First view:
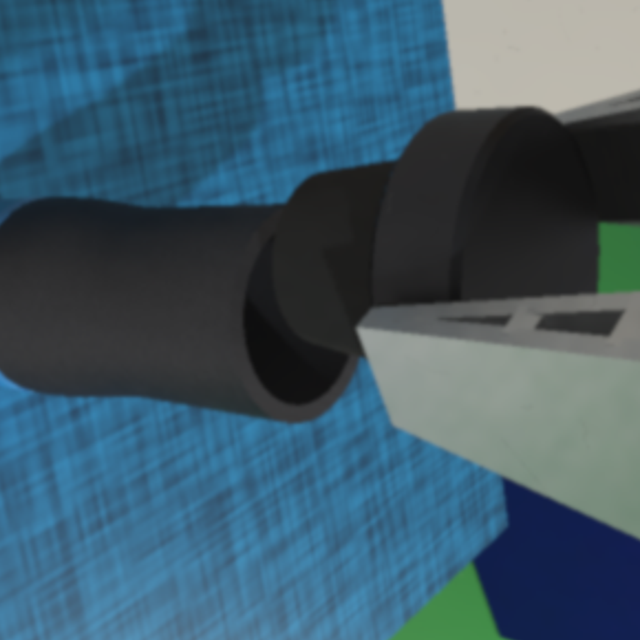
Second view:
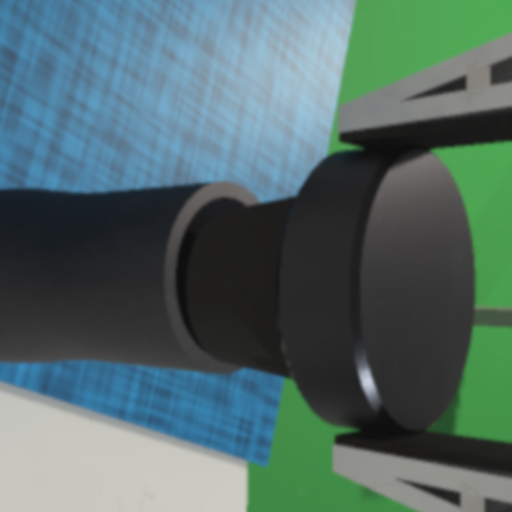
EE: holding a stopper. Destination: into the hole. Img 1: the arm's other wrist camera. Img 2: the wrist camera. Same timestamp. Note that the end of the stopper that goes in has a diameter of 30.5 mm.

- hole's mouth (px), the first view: (304, 312)
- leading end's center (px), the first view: (326, 257)
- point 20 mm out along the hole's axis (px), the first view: (409, 320)
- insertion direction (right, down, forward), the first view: [-0.69, -0.01, 0.72]
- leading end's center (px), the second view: (232, 286)
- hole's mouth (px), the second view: (227, 277)
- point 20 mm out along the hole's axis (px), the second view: (320, 278)
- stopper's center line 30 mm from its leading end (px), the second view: (402, 289)
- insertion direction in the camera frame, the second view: [-0.69, -0.01, 0.72]
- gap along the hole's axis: 10.3 mm
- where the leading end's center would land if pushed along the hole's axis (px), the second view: (186, 285)
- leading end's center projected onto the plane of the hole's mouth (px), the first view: (274, 256)
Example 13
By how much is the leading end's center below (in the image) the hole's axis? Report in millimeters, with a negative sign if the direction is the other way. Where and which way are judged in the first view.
-9.0
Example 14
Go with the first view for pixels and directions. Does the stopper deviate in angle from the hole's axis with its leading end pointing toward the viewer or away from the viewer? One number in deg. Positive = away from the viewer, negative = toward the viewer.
-1.5
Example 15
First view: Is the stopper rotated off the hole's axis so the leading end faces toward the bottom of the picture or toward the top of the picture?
up
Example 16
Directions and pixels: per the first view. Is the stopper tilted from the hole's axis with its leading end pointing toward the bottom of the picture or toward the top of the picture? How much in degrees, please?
up, 2.1°
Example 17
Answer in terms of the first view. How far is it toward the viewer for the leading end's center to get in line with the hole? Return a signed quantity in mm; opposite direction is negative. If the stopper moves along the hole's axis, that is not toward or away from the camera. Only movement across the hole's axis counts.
-8.4
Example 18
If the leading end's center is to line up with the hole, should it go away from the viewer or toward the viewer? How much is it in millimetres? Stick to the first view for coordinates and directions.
away, 8.4 mm
